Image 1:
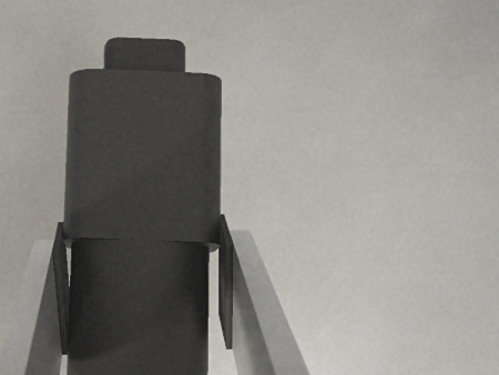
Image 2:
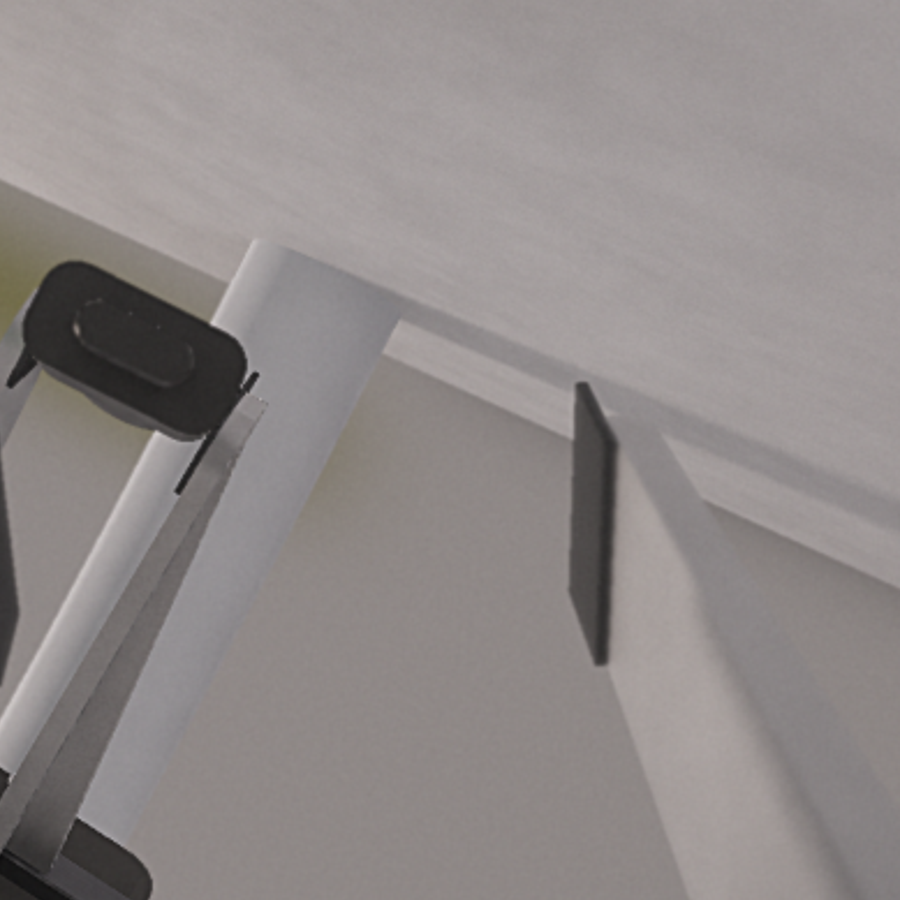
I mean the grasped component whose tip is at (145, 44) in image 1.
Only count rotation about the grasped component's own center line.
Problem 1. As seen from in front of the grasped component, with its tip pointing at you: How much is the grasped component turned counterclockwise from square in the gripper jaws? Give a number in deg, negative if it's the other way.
5

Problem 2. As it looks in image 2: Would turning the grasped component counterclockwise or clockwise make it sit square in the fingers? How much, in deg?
clockwise, 5°

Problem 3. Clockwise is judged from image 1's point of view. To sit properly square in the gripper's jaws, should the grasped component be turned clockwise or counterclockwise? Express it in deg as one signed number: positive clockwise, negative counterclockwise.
-5

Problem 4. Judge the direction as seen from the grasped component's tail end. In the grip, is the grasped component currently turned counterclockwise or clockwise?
clockwise
